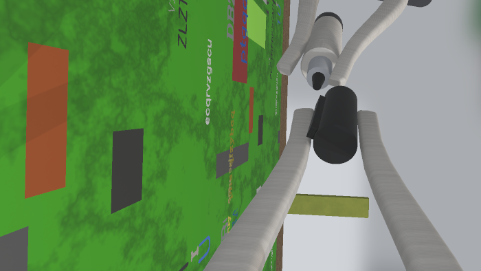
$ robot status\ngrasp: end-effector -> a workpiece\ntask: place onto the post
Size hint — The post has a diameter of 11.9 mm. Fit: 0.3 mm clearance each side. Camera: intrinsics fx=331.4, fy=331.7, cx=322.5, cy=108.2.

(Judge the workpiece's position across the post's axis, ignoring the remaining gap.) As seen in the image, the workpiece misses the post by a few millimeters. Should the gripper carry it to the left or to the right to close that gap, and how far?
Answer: To the left, 11 mm
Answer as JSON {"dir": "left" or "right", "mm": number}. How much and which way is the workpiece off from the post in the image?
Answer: {"dir": "right", "mm": 11}
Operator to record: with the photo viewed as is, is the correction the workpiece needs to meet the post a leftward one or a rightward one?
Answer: Leftward
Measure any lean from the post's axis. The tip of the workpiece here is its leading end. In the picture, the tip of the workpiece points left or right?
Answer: right
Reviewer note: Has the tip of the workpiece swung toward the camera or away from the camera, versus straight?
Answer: The tip has swung 4.9° away from the camera.
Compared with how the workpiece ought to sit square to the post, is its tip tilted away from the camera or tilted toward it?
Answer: Away from the camera
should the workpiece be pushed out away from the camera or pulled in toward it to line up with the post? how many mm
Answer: pulled in toward the camera, 5 mm
